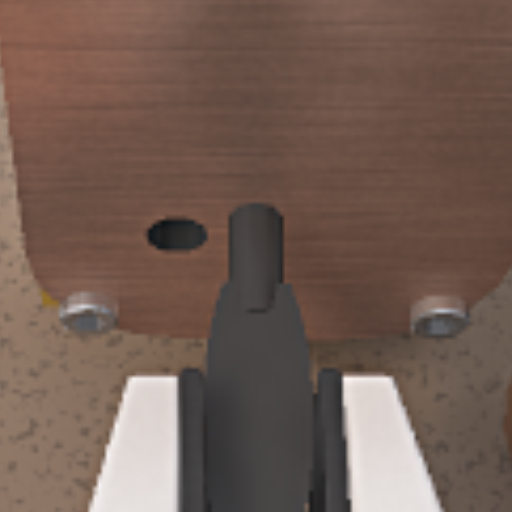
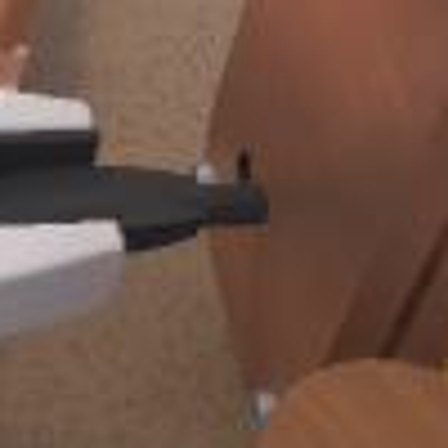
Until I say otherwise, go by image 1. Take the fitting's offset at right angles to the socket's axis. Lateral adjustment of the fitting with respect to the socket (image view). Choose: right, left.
Left

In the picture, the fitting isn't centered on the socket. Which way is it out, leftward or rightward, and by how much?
Rightward, 6.9 mm

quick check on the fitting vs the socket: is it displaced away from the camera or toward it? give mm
toward the camera, 2.8 mm

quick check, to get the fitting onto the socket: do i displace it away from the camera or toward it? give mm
away from the camera, 2.8 mm
